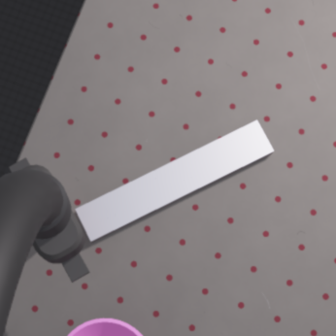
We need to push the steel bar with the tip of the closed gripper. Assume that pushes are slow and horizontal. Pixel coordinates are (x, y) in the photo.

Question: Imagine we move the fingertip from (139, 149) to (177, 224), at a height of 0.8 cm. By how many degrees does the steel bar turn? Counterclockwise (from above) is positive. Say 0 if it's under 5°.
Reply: 33

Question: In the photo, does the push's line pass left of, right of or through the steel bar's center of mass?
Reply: Left of it

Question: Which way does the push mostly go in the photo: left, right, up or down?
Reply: down
